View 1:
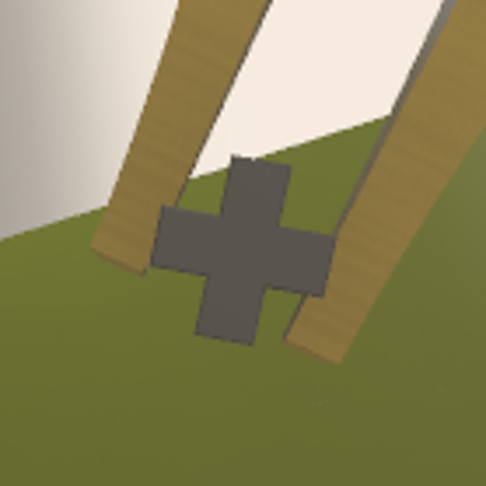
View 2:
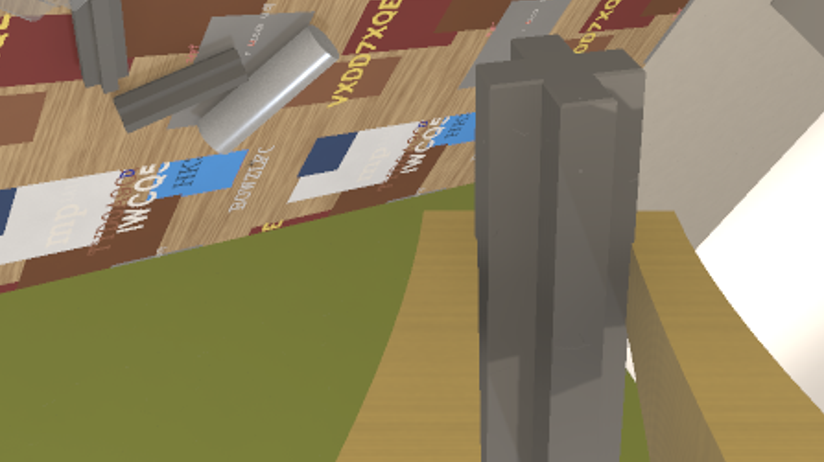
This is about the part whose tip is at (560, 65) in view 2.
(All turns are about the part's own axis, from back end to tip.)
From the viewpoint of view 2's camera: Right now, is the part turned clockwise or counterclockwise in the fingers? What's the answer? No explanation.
Counterclockwise
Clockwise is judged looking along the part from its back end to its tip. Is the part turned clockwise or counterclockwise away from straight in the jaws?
Clockwise
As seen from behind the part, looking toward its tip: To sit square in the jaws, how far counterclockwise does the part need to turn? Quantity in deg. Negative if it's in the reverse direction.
14.0
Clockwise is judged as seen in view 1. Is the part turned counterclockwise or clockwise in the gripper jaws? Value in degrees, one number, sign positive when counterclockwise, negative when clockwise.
14.0
